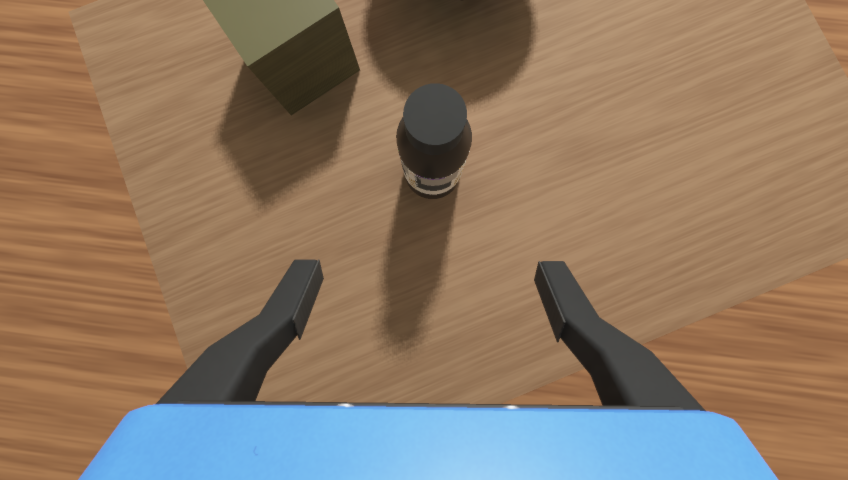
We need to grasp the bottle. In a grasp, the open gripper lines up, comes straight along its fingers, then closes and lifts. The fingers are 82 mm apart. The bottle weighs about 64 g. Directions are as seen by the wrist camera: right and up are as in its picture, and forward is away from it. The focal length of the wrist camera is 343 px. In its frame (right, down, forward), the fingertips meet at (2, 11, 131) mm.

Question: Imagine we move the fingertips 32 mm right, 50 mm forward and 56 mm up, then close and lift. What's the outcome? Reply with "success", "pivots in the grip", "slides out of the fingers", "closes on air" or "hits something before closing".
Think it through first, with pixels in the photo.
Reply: Open fingertips: (409, 154) and (564, 155)
Their height above the table: 55 mm
Way in: a finger hits the bottle at (407, 153).
Answer: hits something before closing

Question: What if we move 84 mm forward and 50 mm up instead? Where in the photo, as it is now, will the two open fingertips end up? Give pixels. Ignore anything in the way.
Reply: (361, 178) and (492, 178)

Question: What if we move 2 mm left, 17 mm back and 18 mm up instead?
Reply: (300, 219) and (547, 220)

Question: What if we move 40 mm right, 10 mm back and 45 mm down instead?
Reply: (426, 398) and (658, 401)

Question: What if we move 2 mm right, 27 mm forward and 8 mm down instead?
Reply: (344, 282) and (521, 283)
